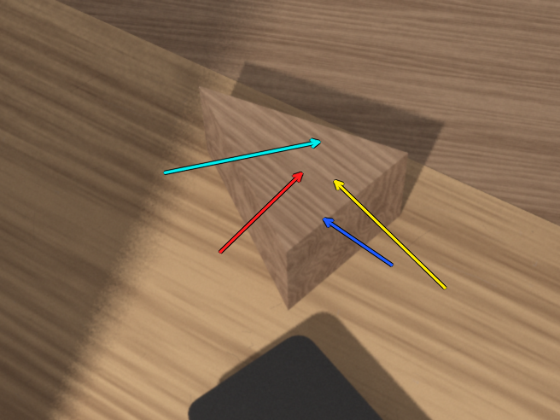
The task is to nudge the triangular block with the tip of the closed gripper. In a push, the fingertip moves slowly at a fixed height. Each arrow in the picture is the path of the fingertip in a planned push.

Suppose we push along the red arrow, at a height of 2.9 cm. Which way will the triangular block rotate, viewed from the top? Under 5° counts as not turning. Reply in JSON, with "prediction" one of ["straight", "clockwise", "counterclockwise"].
{"prediction": "counterclockwise"}
